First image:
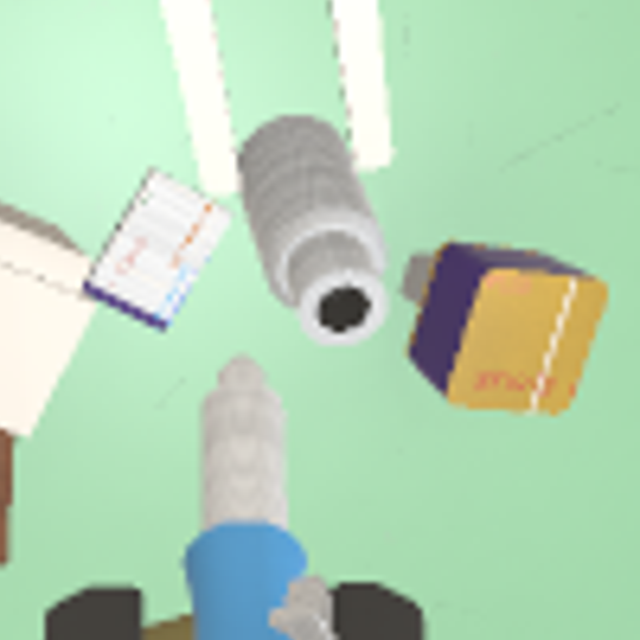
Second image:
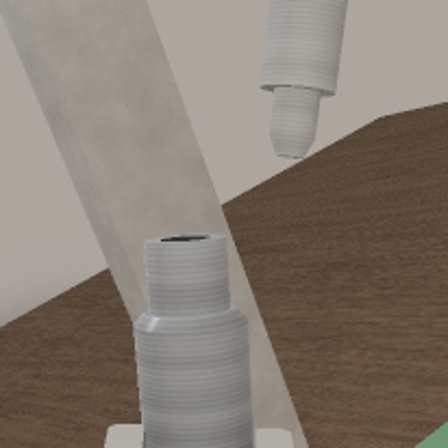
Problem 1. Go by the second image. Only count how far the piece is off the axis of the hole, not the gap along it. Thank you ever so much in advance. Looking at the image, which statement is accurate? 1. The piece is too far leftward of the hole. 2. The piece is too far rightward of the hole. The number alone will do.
2
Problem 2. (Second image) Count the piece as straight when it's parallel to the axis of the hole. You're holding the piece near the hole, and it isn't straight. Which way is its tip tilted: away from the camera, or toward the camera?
toward
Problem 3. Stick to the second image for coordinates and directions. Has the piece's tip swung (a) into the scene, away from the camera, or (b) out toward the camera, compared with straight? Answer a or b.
b
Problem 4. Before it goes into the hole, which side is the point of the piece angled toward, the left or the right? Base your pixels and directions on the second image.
It's angled toward the left.
